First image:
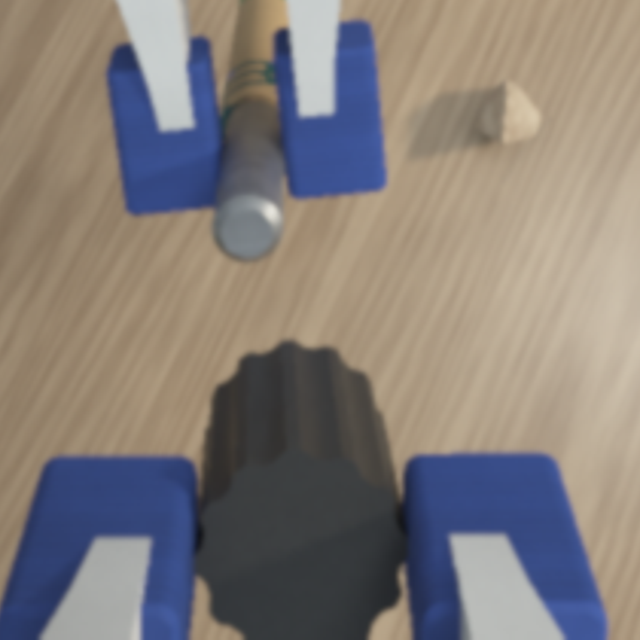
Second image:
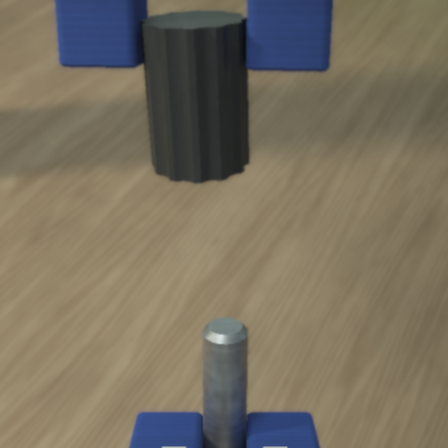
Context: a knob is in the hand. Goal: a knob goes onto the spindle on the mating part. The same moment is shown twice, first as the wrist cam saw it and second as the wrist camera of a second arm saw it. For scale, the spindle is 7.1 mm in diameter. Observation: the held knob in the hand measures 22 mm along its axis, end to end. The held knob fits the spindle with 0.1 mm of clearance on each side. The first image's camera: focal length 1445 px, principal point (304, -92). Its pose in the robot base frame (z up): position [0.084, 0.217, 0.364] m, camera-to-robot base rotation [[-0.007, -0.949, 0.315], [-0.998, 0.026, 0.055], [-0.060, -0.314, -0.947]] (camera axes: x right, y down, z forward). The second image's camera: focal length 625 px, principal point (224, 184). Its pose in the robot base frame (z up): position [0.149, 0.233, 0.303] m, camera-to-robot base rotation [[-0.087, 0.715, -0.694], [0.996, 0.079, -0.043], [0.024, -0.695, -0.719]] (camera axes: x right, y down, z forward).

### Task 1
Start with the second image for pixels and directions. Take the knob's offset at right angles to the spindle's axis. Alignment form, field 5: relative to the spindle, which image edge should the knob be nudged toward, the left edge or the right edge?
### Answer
Right edge
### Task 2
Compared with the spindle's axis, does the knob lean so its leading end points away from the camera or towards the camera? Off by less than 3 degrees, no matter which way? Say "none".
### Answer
away
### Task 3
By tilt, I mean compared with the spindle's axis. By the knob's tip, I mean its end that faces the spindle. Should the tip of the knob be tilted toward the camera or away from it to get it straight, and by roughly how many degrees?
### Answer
Toward the camera, 6°
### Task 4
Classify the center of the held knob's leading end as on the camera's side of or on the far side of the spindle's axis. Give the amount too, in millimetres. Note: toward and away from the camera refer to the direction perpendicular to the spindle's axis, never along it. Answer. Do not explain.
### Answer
8.1 mm to the far side
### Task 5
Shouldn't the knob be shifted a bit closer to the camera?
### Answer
Yes
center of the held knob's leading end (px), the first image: (294, 427)
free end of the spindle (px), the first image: (247, 232)
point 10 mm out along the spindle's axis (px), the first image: (243, 274)
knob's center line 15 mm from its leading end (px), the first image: (299, 510)
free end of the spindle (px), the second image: (225, 325)
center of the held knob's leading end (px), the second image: (200, 163)
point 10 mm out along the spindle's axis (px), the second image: (225, 266)
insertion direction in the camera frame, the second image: [-0.01, 0.95, 0.31]
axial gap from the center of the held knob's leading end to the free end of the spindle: 23.3 mm
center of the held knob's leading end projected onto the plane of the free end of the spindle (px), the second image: (201, 299)
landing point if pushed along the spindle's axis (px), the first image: (294, 306)
